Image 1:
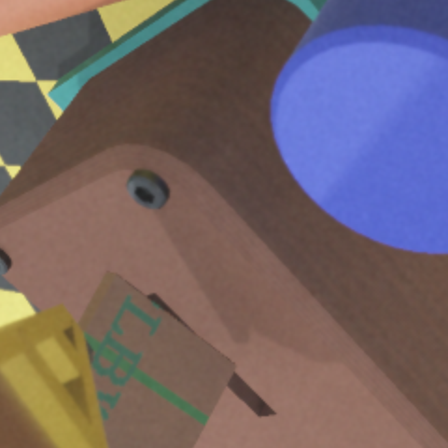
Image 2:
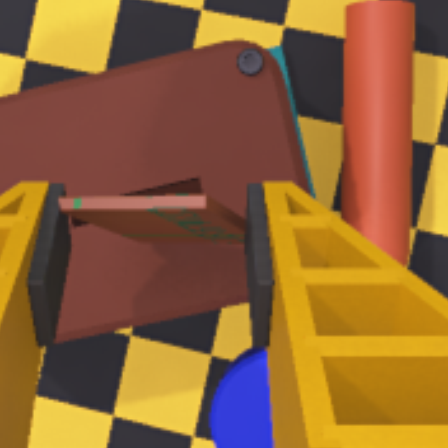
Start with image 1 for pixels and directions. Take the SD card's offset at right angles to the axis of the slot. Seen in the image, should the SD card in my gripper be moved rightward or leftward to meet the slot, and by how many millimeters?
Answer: Rightward, 6 mm
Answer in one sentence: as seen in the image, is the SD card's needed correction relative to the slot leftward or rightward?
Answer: Its needed correction is rightward.
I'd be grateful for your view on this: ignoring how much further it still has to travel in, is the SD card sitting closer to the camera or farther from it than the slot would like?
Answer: closer
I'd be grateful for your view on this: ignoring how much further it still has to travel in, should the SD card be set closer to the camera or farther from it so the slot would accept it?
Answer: farther
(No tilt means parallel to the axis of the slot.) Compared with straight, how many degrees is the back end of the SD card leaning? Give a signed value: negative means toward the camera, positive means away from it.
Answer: +19°
